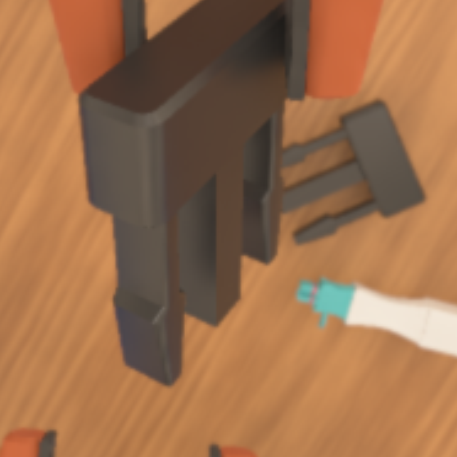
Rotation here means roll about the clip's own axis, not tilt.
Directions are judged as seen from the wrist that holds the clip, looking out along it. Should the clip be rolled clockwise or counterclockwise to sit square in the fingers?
Counterclockwise

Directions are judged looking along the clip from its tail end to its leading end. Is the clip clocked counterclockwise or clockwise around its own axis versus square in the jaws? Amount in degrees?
Clockwise, 31 degrees

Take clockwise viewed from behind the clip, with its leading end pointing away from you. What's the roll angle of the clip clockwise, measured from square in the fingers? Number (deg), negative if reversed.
31
